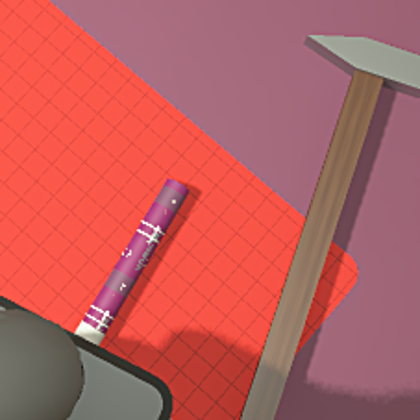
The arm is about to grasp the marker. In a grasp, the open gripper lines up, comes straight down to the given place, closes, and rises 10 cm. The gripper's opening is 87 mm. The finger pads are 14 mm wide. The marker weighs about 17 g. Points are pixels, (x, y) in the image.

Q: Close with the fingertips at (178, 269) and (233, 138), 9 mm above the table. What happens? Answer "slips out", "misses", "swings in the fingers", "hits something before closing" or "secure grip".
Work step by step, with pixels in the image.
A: Way in: clear.
Between the pads: nothing. They close 5 mm to the side of it.
Answer: misses
